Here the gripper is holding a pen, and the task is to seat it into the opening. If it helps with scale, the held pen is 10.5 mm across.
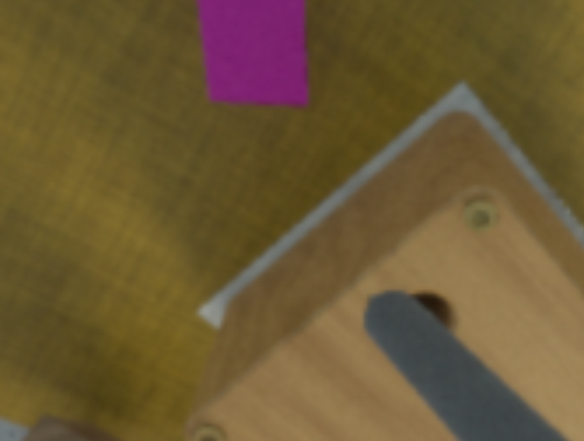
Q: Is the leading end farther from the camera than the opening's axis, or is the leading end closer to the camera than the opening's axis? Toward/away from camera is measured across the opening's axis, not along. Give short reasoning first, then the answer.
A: Leading end at (370, 296), opening at (425, 319)
Gap along the axis ≈ 2.2 mm
Pushed straight in, it lands at (371, 291)
Its miss has a component of 28.5 px closer to the camera
Scale that way ≈ 4.64 px/mm
Offset = 28.5 / 4.64 = 6.1 mm
Final answer: closer
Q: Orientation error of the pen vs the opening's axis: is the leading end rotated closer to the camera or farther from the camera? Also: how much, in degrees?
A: farther, 8°
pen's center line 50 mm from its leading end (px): (466, 395)
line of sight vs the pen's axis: 23°
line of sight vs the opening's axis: 27°
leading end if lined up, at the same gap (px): (425, 324)
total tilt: 19°
